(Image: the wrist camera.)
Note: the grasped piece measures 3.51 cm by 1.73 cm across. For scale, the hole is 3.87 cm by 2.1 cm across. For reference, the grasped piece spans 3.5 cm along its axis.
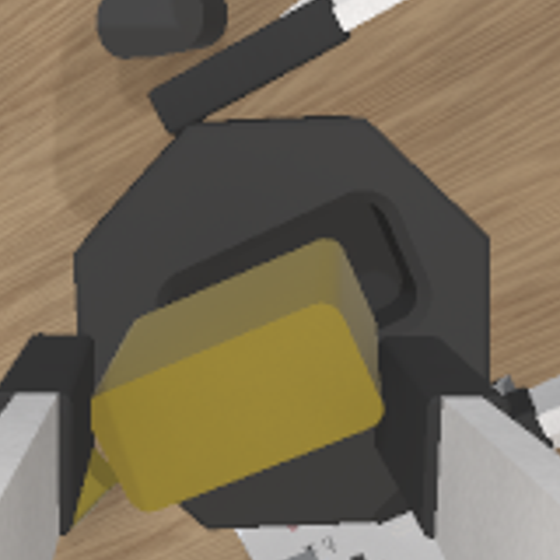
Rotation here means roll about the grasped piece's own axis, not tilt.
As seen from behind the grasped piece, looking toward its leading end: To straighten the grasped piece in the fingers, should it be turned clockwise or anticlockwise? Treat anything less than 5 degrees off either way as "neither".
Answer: clockwise
